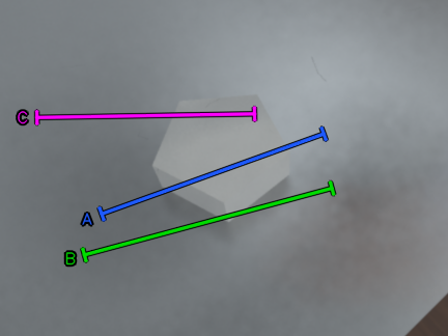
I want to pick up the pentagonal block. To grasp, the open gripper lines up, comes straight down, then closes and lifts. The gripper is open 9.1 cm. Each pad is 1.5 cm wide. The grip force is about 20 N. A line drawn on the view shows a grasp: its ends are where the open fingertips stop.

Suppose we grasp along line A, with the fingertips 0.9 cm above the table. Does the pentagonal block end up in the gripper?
Yes.
